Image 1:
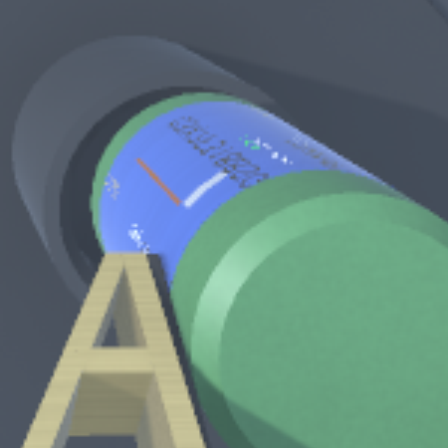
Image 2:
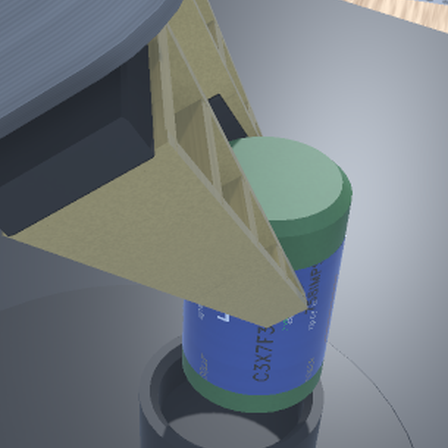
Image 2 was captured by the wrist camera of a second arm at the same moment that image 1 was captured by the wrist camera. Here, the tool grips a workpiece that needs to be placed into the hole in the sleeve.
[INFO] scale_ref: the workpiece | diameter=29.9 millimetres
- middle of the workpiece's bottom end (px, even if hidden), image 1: (196, 196)
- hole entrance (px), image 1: (183, 208)
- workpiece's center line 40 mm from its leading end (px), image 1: (317, 315)
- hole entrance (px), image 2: (231, 389)
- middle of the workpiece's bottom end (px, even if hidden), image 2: (251, 366)
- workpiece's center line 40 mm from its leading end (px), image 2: (266, 216)
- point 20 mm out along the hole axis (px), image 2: (237, 323)
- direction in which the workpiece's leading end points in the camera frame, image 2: [-0.05, 0.72, 0.69]
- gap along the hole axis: 6.9 mm
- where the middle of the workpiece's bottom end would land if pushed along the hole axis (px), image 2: (249, 388)
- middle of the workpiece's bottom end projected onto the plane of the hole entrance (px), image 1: (182, 181)
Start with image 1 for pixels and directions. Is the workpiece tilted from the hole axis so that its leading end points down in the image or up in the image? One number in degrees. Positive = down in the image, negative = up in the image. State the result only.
0
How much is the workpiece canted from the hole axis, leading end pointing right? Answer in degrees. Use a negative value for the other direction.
0
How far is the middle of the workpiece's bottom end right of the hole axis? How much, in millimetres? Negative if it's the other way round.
-0.3
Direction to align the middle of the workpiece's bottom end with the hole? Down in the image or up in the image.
down
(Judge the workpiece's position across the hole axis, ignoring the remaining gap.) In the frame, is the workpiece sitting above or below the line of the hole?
Above
